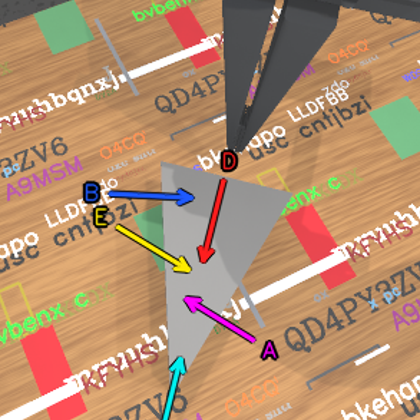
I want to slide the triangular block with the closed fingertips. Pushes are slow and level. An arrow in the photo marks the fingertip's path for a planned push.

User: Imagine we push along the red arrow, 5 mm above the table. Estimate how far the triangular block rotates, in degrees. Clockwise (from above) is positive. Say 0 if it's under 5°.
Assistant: 0
